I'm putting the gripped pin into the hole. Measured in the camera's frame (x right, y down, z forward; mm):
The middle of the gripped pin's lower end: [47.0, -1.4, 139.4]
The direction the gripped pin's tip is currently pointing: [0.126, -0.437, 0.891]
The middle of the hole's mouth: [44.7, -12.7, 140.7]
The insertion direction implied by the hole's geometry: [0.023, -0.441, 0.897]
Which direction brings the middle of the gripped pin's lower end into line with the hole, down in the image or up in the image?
Up

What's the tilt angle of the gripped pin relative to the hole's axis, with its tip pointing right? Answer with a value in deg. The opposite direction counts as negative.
5.9

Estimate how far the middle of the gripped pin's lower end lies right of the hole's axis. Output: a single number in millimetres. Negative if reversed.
2
